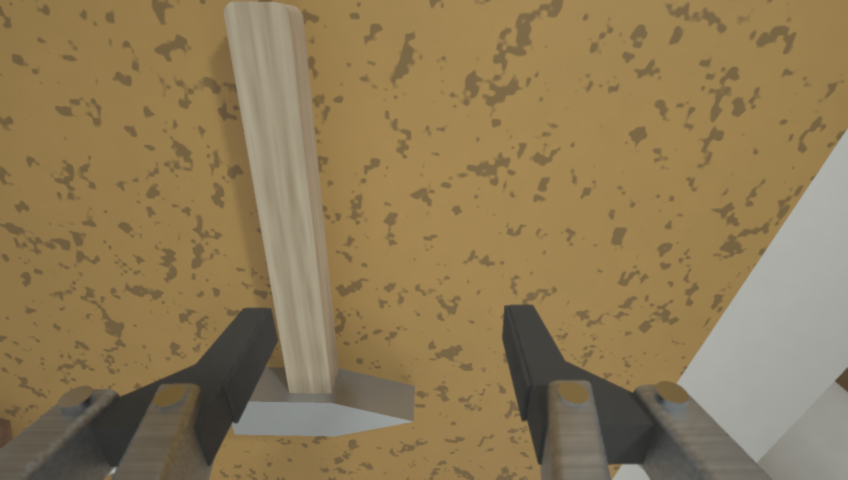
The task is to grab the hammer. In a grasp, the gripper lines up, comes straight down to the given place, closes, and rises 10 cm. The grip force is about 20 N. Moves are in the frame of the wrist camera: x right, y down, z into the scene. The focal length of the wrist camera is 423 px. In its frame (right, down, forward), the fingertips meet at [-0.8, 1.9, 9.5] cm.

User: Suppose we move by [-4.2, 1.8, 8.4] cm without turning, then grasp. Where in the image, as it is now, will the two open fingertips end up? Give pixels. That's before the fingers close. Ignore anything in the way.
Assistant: [245, 326] and [365, 325]

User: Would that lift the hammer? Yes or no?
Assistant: Yes
